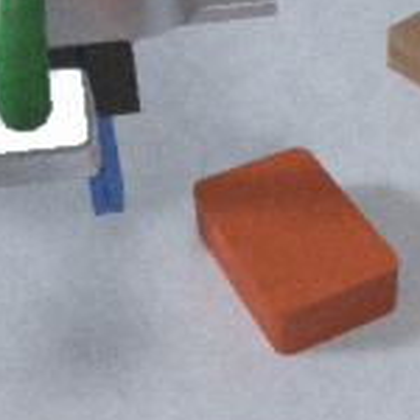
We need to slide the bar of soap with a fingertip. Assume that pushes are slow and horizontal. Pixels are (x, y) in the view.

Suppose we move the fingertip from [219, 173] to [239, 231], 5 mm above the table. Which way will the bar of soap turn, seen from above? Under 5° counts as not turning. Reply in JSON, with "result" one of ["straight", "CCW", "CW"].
{"result": "CCW"}
